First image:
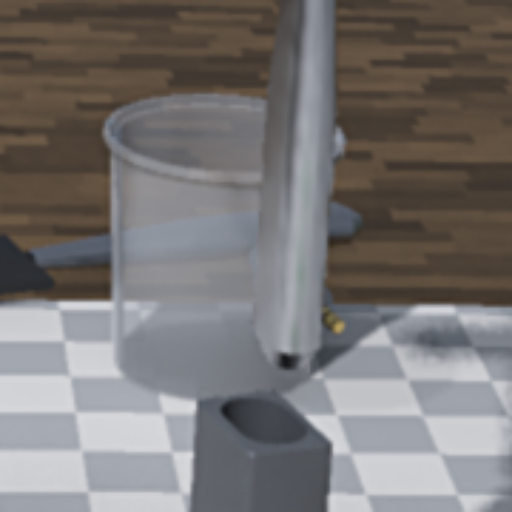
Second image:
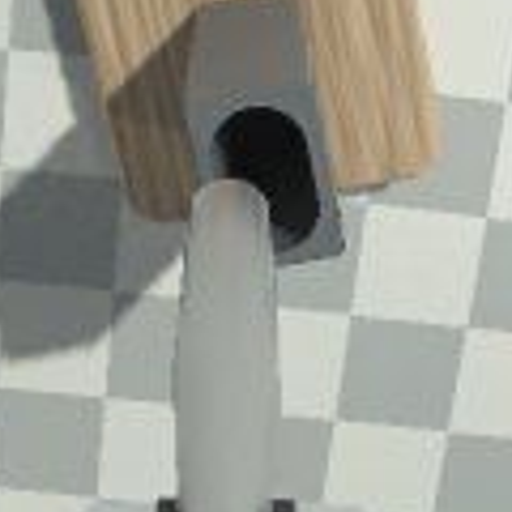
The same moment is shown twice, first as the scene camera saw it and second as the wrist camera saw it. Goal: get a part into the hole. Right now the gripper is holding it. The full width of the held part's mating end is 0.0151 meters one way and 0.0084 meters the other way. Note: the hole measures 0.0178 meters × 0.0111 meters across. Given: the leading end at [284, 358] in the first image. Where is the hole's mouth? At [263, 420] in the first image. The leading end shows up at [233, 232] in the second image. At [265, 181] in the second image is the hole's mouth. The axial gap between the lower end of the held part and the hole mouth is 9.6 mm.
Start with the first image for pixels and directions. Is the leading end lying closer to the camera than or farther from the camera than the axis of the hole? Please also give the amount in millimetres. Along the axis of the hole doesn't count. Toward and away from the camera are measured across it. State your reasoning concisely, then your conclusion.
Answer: The first image: leading end at [284, 358], hole at [263, 420]
The second image: leading end at [233, 232], hole at [265, 181]
Let g be the gap along the axis, d the offset away from the first image's camera, and s the offset to the right in the first image
s ≈ 2.7 mm
In the first image it looks 10.1 mm out along the axis: 0.91 g + 0.42 d = 10.1
In the second image it looks 5.5 mm out along the axis: 0.32 g + 0.9 d - 0.28 s = 5.5
Solving: g = 9.4 mm, d = 3.6 mm
Answer: 3.6 mm farther

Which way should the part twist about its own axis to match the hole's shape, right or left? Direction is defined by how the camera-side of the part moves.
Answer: right

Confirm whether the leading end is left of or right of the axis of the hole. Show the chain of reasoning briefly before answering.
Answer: Leading end at [284, 358], hole at [263, 420]
Gap along the axis ≈ 9.6 mm
Pushed straight in, it lands at [280, 412]
Its miss has a component of 16.6 px right
Scale that way ≈ 6.21 px/mm
Offset = 16.6 / 6.21 = 2.7 mm
Answer: right

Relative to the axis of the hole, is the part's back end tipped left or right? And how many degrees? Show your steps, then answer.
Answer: Leading end at [284, 358]
50 mm back along its center line: [304, 62]
If it were straight, that would be at [304, 62]
The difference has a component of 0.0 px left
At about 6.41 px/mm, that's 0.0 / 6.41 = 0.0 mm
Its back end leans asin(0.0 / 50) = 0° that way
Answer: 0°

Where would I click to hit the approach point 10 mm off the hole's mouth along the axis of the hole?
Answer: [267, 363]

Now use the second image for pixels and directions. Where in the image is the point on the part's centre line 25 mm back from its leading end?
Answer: [230, 325]

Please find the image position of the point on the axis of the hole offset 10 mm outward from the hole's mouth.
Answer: [265, 210]

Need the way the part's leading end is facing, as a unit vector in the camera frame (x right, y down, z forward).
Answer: [0.00, -0.48, 0.88]

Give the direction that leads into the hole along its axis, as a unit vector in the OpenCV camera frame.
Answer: [0.00, -0.48, 0.88]

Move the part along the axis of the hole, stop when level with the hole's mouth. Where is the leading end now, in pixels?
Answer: [233, 203]
